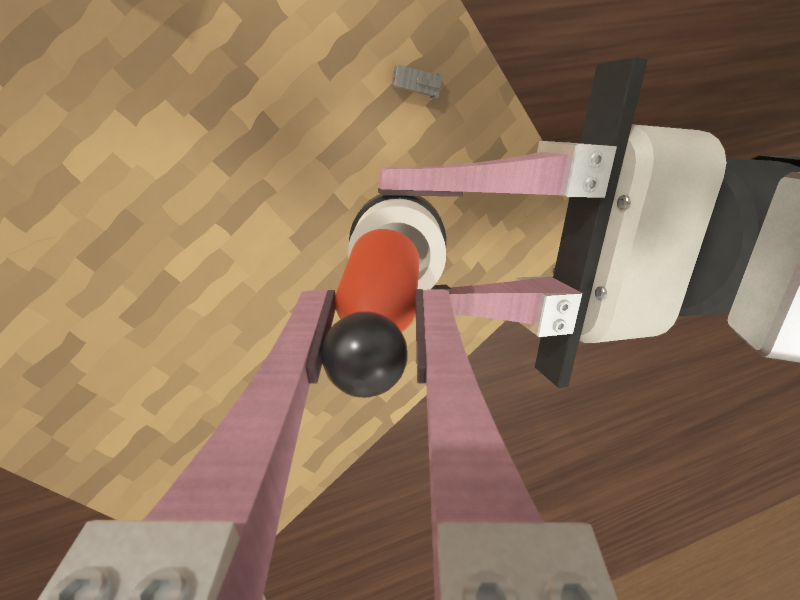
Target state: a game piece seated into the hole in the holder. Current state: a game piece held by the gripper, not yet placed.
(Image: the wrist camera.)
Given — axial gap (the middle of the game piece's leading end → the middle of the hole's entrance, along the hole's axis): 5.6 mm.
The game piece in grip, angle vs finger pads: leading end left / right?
Right
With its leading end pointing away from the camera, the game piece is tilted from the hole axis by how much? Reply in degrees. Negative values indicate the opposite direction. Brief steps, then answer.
Leading end at [385, 260]
50 mm back along its center line: [359, 380]
If it were straight, that would be at [373, 336]
The difference has a component of 48.0 px away from the camera
At about 4.6 px/mm, that's 48.0 / 4.6 = 10.4 mm
Its tail end leans asin(10.4 / 50) = 12° that way, so its leading end points toward the camera
Answer: -12
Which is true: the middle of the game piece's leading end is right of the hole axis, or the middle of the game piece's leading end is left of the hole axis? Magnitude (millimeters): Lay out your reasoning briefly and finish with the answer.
Leading end at [385, 260], hole at [396, 256]
Gap along the axis ≈ 5.6 mm
Pushed straight in, it lands at [385, 254]
Its miss has a component of 11.0 px left
Scale that way ≈ 3.29 px/mm
Offset = 11.0 / 3.29 = 3.3 mm
Answer: Left, 3.3 mm
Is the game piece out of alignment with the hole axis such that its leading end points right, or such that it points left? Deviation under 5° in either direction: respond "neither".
neither
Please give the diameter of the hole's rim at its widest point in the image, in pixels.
67 px
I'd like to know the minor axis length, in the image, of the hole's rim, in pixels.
65 px
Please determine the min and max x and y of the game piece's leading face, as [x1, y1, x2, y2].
[352, 229, 417, 287]
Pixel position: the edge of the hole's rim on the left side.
[363, 252]
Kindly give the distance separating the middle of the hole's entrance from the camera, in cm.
13.3 cm
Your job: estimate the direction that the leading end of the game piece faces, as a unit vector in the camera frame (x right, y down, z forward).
[0.07, -0.55, 0.83]
